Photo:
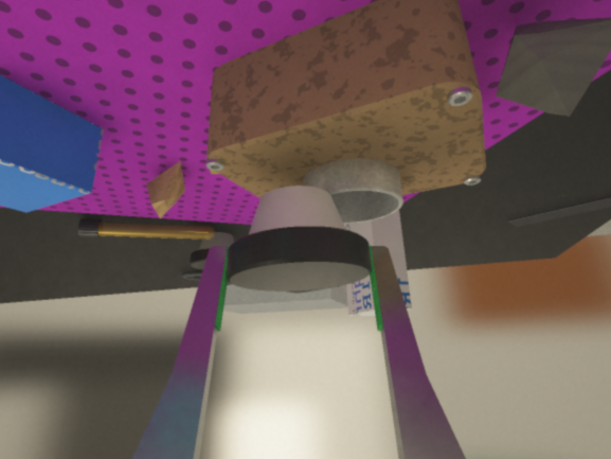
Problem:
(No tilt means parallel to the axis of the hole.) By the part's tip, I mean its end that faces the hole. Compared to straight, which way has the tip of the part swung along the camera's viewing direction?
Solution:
Away from the camera
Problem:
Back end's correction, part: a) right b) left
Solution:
b
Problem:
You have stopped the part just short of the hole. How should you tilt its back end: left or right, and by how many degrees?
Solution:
Left, 2°
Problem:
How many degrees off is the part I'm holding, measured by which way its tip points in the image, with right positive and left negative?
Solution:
-2°
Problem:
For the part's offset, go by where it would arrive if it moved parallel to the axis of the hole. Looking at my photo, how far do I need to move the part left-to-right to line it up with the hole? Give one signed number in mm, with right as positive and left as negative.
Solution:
+20.8 mm
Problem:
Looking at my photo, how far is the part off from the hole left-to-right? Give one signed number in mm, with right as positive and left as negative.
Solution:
-20.8 mm
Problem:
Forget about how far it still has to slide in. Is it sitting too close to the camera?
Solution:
Yes
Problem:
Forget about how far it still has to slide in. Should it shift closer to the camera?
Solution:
No
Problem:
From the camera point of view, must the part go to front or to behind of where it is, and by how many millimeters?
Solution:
To behind, 12.4 mm
